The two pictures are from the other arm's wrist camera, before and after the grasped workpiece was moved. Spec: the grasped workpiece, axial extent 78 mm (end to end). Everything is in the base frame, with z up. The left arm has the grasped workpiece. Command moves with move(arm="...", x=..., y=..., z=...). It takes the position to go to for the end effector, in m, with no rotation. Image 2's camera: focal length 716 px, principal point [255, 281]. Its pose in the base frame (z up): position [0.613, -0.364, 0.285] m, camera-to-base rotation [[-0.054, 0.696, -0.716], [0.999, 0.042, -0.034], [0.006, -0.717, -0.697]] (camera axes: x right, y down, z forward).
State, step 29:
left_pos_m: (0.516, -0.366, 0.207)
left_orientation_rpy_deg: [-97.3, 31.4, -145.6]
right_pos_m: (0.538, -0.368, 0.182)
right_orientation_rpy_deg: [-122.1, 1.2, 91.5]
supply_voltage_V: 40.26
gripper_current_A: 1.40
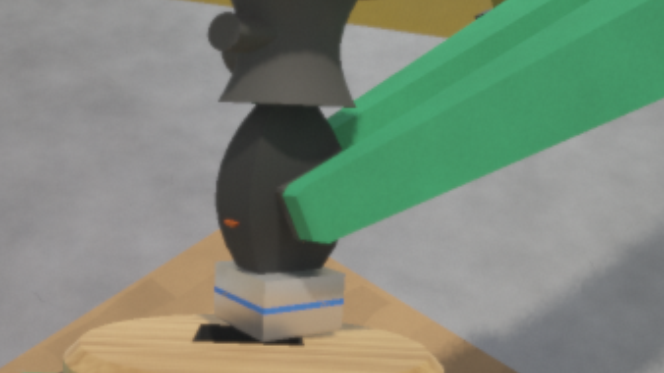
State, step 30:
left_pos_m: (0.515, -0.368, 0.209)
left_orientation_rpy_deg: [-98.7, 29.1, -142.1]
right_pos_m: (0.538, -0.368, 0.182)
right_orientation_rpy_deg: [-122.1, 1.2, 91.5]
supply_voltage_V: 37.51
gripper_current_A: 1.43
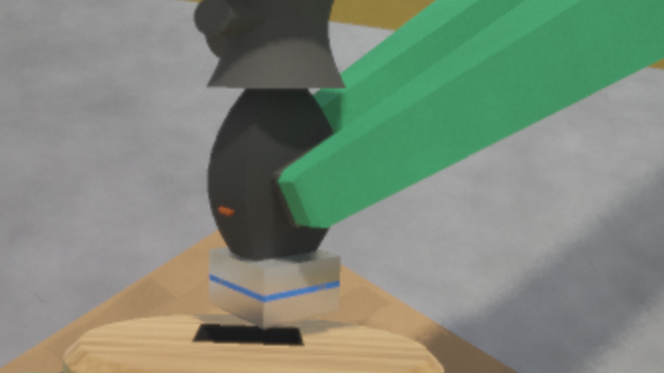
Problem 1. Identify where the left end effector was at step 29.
(0.516, -0.366, 0.207)
